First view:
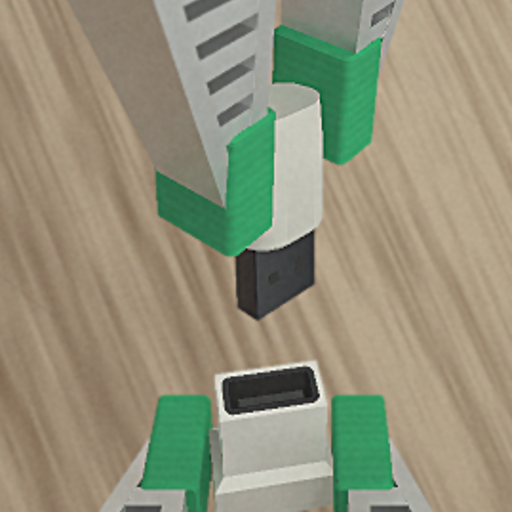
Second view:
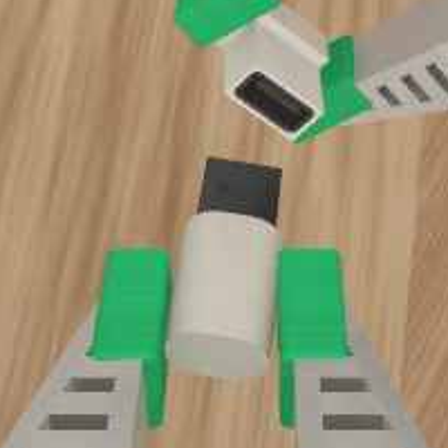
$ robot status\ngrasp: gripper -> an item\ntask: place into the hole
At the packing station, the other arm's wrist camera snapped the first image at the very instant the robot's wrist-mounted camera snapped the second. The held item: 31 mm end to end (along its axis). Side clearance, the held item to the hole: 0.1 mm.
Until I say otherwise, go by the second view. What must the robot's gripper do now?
Swing the item's rear end 7° right and 7° towards the camera, pivoting on its tip. Turn it 35° clockwise, as seen from its rear end. Move the item 5 mm right and 3 mm towards the camera. Then push it straight in.
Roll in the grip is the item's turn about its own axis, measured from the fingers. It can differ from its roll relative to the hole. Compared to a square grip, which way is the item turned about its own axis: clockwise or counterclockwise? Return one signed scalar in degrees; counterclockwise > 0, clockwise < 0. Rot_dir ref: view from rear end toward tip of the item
-7
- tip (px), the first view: (276, 296)
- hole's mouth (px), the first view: (270, 389)
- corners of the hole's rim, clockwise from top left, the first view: (227, 382), (307, 370), (313, 397), (230, 410)
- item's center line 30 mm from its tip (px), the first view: (272, 108)
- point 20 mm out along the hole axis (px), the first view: (268, 292)
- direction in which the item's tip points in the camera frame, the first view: [0.02, 0.94, 0.35]
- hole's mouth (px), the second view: (274, 103)
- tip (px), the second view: (243, 170)
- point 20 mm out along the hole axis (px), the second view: (279, 188)
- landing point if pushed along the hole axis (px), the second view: (242, 117)
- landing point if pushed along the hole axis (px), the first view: (277, 356)
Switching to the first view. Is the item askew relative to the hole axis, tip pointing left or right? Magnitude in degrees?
right, 1°
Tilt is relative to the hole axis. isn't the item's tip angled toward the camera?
yes
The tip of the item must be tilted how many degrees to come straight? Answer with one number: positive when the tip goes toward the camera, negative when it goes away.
-10°
